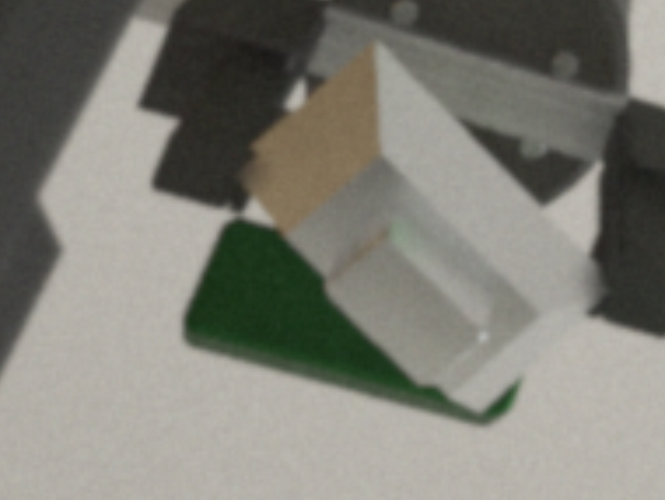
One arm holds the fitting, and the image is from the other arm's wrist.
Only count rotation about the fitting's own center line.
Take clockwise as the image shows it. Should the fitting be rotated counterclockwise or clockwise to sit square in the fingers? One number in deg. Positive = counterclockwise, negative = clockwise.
28
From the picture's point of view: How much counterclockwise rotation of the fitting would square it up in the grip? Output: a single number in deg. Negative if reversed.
28
